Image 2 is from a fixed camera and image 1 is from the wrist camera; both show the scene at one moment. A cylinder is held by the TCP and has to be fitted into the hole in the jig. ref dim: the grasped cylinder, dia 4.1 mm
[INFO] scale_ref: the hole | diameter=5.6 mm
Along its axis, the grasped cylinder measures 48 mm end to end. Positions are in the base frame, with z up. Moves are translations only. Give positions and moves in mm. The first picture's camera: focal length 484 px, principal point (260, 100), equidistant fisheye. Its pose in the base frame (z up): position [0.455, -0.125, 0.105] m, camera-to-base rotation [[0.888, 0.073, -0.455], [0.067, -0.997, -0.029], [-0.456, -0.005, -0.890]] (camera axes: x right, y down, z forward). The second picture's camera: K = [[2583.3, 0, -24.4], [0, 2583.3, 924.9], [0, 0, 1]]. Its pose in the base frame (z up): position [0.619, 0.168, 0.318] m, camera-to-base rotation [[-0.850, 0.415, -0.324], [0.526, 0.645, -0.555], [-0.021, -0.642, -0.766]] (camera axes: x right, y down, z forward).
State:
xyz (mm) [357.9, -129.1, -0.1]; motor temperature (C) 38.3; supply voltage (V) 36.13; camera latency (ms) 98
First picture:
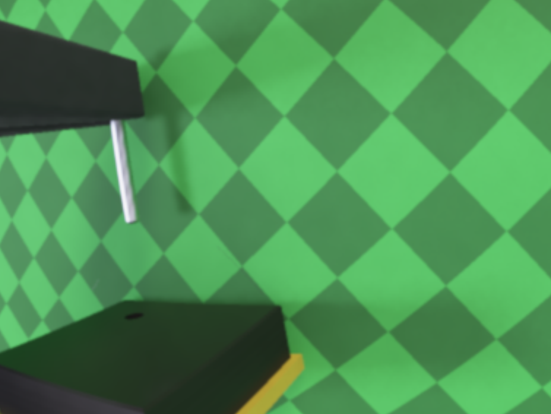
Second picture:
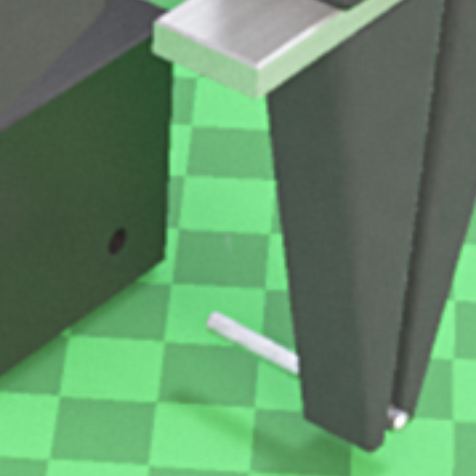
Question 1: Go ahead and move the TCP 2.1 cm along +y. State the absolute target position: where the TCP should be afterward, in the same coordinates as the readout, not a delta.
[357.9, -108.1, -0.1]
